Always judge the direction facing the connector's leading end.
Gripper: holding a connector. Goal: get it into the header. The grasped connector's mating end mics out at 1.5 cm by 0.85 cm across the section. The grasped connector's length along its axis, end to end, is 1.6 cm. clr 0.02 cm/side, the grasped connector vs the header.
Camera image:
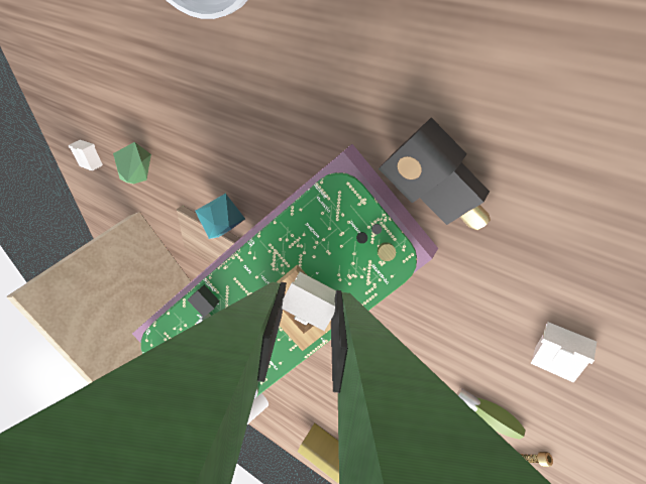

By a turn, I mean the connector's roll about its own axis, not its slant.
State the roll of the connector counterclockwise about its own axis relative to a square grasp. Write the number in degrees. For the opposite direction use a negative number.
19.2
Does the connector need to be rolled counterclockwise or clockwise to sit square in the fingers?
Clockwise
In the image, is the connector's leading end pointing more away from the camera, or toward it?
Away
